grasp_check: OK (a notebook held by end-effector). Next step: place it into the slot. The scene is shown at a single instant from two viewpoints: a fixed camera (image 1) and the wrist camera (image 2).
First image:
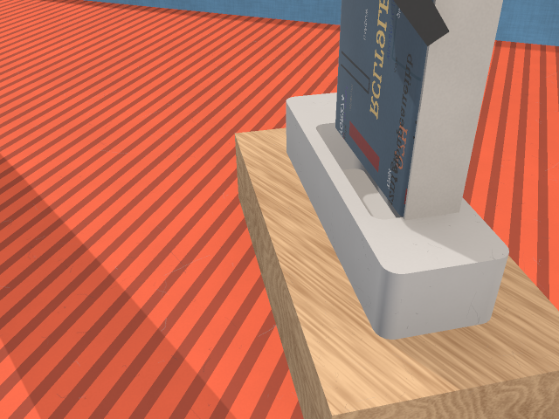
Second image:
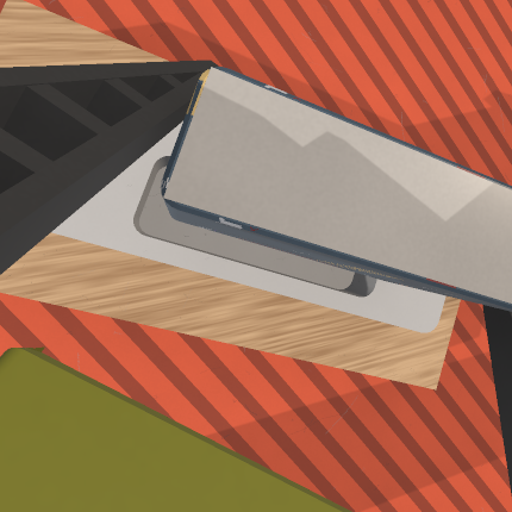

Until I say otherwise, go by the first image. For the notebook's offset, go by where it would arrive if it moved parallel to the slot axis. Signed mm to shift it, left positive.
8 mm
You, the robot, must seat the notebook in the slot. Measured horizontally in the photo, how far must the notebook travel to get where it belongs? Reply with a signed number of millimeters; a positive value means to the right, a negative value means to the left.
-8 mm
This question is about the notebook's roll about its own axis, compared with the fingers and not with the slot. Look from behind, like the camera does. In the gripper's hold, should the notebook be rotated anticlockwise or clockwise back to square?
It should be rotated clockwise by 18 degrees.
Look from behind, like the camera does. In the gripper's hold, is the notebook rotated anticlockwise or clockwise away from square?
It's rotated anticlockwise by 18 degrees.
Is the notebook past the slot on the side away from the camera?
No
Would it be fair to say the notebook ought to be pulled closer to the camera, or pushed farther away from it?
pushed
